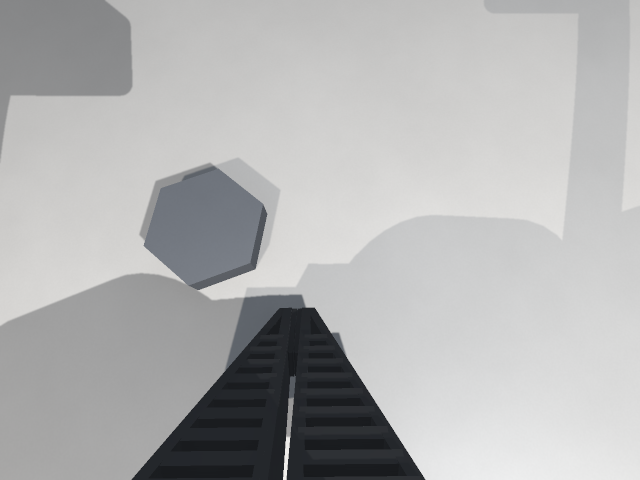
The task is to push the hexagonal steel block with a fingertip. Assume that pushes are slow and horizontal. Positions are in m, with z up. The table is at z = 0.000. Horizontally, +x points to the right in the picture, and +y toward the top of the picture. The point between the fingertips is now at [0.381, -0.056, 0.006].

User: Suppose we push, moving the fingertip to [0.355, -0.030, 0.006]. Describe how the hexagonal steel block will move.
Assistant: It slides along with almost no turn.

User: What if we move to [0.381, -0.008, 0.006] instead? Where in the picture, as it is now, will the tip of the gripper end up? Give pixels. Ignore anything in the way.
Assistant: [299, 203]

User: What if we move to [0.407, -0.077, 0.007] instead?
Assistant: [364, 376]

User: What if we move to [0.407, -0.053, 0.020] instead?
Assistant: [366, 306]
